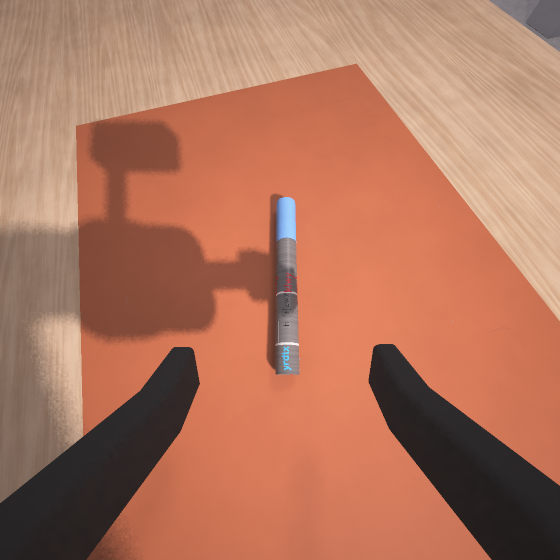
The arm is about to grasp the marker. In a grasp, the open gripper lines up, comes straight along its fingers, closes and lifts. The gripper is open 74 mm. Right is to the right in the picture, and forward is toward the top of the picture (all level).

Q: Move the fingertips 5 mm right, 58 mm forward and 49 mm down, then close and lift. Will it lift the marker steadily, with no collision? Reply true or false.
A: false

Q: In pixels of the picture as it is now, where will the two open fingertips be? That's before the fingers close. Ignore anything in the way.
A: (237, 283) and (343, 281)

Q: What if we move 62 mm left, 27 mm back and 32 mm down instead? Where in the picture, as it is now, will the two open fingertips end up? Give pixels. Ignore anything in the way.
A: (88, 429) and (233, 427)
